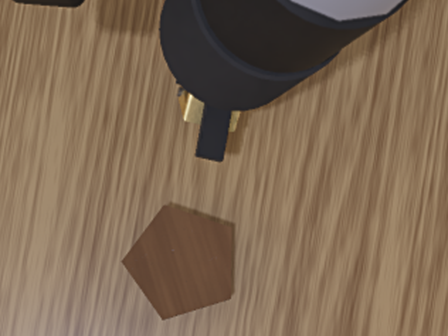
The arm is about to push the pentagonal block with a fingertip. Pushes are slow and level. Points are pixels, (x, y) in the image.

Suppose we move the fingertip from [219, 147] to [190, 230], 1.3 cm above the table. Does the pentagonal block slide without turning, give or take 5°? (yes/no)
yes
